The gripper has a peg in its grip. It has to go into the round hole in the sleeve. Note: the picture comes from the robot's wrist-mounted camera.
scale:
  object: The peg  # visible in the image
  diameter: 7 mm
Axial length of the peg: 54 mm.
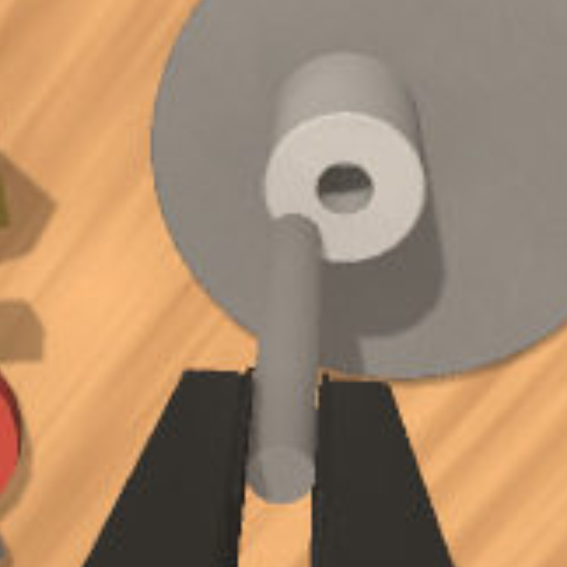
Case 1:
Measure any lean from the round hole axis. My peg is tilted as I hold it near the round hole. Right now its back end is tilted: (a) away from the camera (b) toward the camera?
a
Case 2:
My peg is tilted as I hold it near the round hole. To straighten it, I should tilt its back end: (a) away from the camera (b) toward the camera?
b
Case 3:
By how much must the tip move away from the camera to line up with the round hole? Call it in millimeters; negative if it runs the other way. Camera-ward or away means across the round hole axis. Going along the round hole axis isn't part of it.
-5.7
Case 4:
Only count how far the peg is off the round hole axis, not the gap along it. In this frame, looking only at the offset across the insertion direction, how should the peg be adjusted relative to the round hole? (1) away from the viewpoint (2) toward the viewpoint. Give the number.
2
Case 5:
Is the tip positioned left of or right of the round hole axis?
left
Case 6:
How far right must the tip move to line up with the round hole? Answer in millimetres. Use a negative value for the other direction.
6.2
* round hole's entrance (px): [344, 190]
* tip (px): [294, 237]
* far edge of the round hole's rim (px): [343, 216]
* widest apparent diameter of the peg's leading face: 54 px
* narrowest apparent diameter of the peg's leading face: 48 px
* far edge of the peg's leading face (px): [293, 262]
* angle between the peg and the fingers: 8°
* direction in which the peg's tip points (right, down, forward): [0.04, -0.42, 0.91]
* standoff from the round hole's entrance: 2.8 mm
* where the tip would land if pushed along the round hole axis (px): [294, 229]
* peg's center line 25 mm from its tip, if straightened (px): [287, 323]
